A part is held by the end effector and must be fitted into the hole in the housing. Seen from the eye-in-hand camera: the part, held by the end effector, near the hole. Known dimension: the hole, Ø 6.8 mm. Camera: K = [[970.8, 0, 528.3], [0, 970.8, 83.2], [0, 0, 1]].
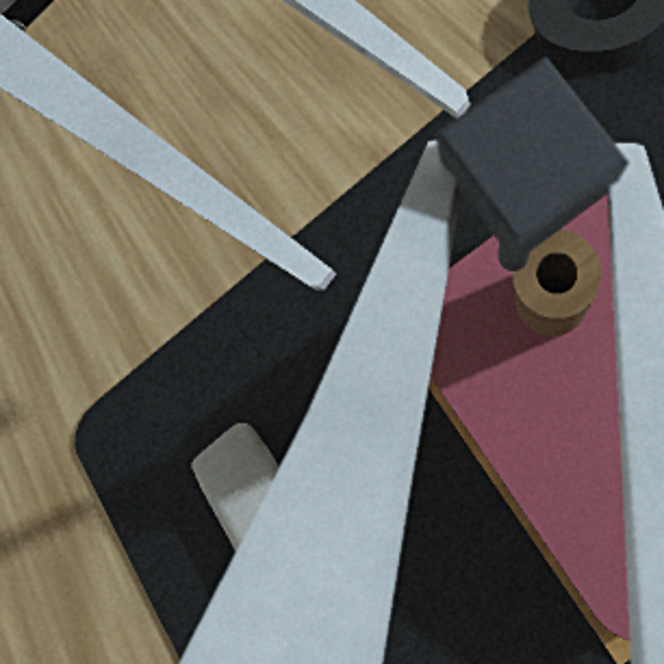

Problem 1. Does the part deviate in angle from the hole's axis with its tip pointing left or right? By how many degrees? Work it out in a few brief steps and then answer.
Tip at (513, 256)
50 mm back along its center line: (524, 190)
If it were straight, that would be at (506, 183)
The difference has a component of 17.9 px right
At about 8.87 px/mm, that's 17.9 / 8.87 = 2.0 mm
Its tail end leans asin(2.0 / 50) = 2° that way, so its tip points left
So: Left, 2°
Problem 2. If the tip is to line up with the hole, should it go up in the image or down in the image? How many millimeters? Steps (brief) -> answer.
Tip at (513, 256), hole at (556, 273)
Gap along the axis ≈ 2.2 mm
Pushed straight in, it lands at (513, 258)
Its miss has a component of 14.4 px up in the image
Scale that way ≈ 6.16 px/mm
Offset = 14.4 / 6.16 = 2.3 mm
So: Down, 2.3 mm
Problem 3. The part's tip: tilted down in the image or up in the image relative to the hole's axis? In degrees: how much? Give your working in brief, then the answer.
Tip at (513, 256)
50 mm back along its center line: (524, 190)
If it were straight, that would be at (506, 183)
The difference has a component of 6.9 px down in the image
At about 8.68 px/mm, that's 6.9 / 8.68 = 0.8 mm
Its tail end leans asin(0.8 / 50) = 1° that way, so its tip points up in the image
So: Up, 1°
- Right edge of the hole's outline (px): (577, 273)
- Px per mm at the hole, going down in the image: 6.2
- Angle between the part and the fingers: 46°
